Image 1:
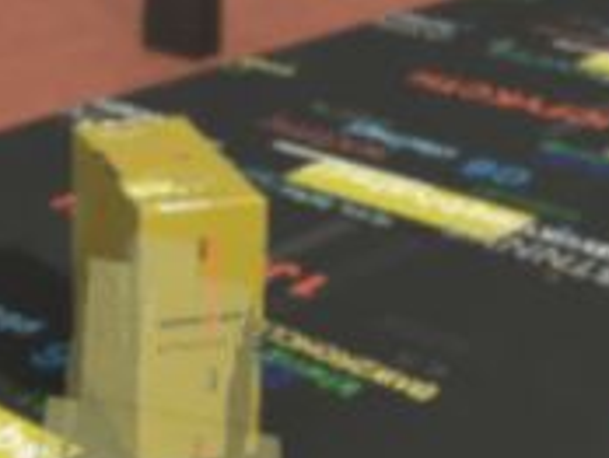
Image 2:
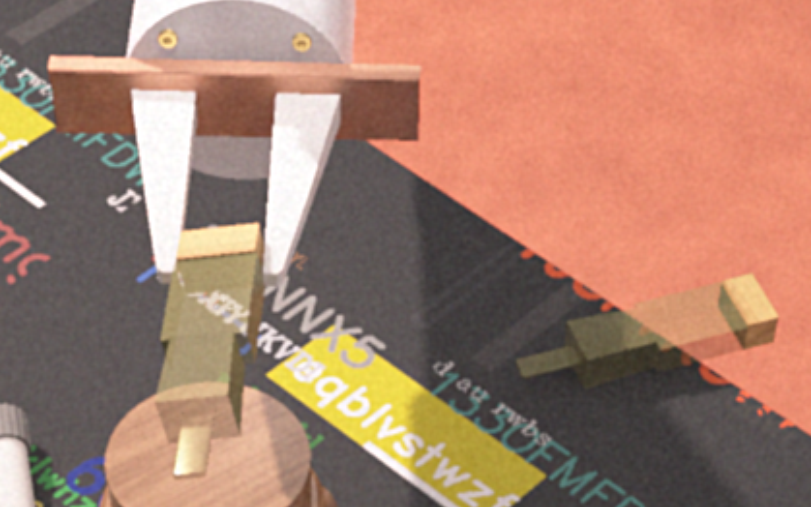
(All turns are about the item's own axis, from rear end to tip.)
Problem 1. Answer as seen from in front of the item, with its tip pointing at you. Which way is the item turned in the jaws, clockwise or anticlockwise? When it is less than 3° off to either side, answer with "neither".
anticlockwise
